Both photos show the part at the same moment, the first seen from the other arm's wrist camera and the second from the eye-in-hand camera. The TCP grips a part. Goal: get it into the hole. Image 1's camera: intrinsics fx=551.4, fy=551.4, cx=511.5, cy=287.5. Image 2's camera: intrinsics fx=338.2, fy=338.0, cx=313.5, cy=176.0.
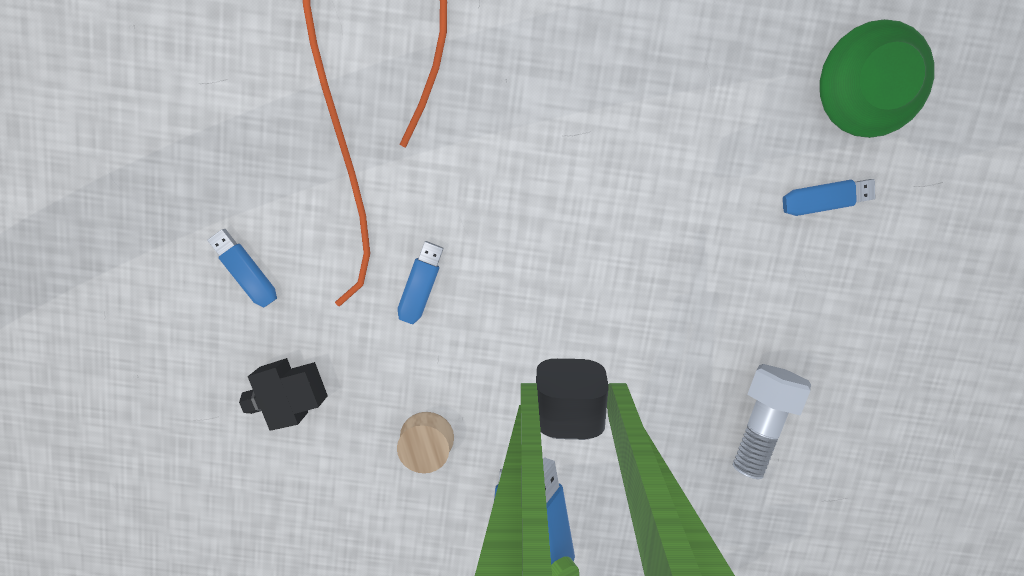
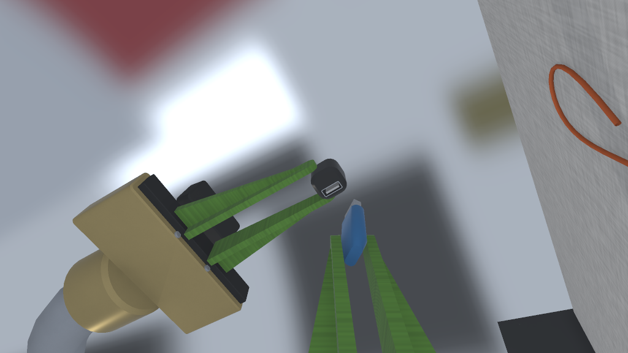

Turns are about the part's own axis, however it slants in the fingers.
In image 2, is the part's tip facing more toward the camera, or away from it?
away
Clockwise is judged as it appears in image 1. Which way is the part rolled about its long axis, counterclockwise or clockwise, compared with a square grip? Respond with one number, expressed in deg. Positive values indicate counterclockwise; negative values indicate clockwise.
+25.3
